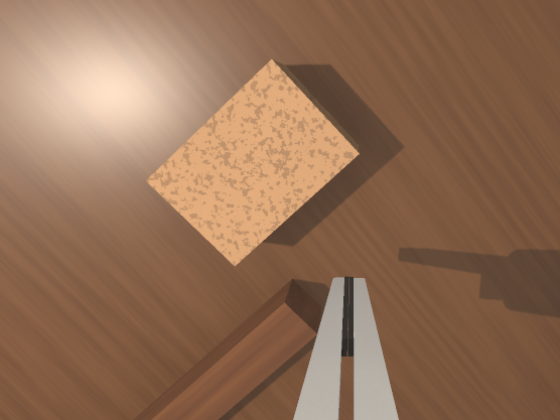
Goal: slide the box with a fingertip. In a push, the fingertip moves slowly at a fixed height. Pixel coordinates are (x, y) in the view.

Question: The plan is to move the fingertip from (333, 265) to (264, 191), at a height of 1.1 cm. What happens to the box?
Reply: It slides, and turns clockwise by about 20° (seen from above).
